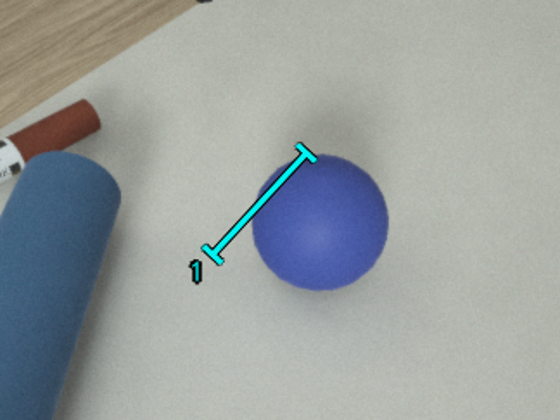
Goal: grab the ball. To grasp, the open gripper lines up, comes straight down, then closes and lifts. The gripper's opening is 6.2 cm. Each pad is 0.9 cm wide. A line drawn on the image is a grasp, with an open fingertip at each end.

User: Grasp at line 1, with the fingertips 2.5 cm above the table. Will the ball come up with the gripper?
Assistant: No.
